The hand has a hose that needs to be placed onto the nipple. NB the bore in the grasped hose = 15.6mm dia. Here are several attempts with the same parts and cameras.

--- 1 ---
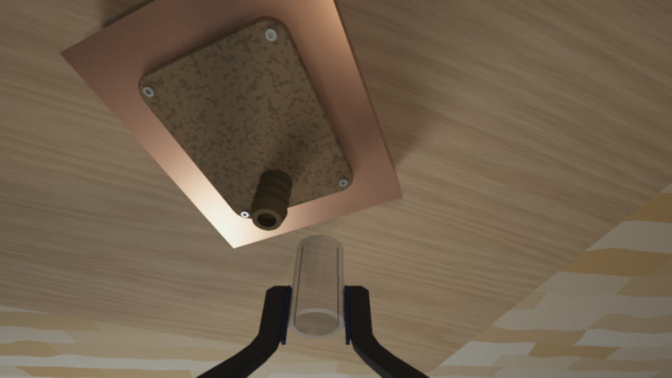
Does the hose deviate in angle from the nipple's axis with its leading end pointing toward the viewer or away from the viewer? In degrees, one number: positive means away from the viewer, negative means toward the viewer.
0
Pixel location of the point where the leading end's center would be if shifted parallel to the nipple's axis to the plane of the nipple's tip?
(320, 249)
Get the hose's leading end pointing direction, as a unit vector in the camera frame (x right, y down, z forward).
[0.00, -0.61, 0.79]

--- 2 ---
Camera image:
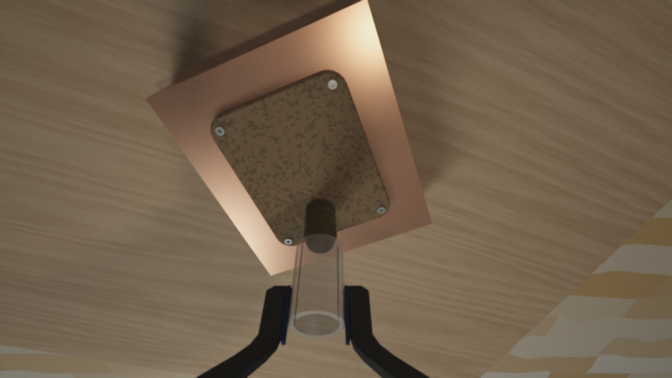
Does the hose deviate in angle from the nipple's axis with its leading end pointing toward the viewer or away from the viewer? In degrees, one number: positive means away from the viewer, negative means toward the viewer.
-10
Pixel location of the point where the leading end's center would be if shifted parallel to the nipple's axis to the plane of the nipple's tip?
(320, 243)
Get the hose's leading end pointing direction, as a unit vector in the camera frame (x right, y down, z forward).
[0.00, -0.65, 0.76]

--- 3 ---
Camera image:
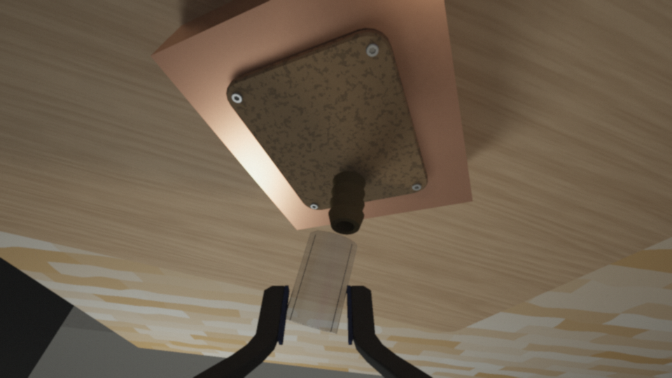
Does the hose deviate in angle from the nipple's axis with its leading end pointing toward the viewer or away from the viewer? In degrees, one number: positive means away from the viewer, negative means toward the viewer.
-16
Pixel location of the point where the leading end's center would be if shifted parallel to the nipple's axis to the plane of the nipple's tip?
(334, 229)
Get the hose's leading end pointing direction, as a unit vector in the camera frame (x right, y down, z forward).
[0.25, -0.87, 0.42]

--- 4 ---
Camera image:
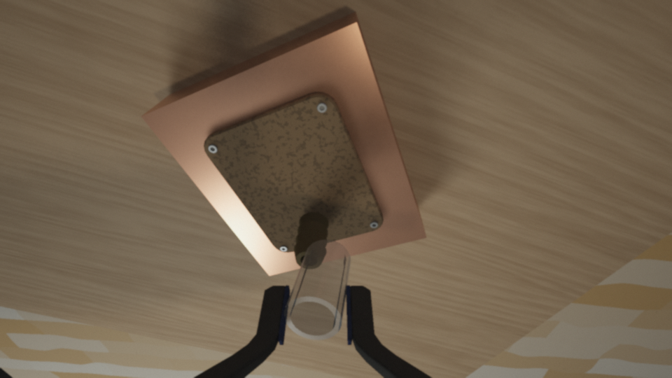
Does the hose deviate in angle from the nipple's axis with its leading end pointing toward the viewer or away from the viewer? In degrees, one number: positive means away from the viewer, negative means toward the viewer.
11
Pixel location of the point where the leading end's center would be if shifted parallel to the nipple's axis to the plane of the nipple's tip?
(328, 254)
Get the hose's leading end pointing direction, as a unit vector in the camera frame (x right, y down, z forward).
[0.14, -0.42, 0.90]

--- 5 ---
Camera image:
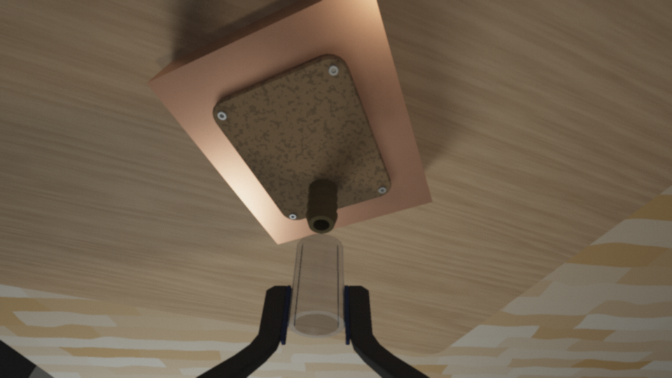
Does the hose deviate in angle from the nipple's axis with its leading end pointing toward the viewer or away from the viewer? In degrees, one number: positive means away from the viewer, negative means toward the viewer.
0
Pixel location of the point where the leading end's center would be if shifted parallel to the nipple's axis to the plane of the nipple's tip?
(321, 225)
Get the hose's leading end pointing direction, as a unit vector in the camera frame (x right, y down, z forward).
[0.00, -0.65, 0.76]

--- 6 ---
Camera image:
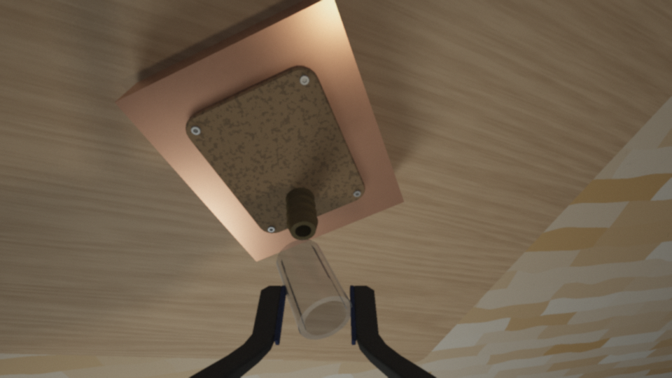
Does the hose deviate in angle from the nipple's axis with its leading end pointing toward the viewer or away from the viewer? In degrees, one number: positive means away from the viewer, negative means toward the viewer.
7
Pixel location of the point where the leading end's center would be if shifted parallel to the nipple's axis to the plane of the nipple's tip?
(297, 233)
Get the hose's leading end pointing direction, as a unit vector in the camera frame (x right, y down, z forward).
[-0.37, -0.44, 0.82]

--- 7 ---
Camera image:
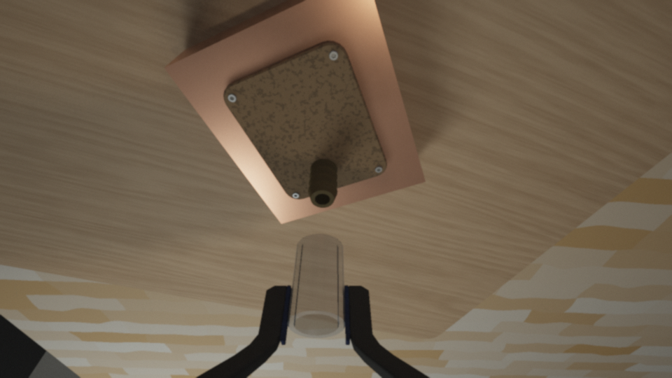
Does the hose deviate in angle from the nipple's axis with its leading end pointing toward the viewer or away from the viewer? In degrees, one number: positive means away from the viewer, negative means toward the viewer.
0
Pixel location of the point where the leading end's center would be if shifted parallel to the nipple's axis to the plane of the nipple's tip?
(322, 199)
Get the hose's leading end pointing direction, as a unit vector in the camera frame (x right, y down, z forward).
[0.00, -0.65, 0.76]
